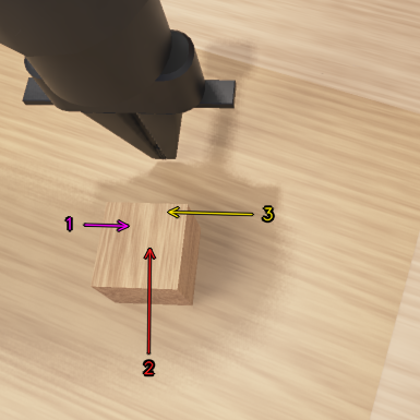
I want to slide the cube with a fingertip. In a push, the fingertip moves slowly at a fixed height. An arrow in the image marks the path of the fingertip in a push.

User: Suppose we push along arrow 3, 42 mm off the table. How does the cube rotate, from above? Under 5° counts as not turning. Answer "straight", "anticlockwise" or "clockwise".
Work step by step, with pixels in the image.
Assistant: The push goes from (252, 214) to (169, 212).
In the image, it goes mostly left.
The center of mass is at (150, 255). Projected to the push's height, it's at (143, 247).
The push's line passes above the center of mass.
Pushing left, above the center of mass, turns it counterclockwise.
Answer: anticlockwise
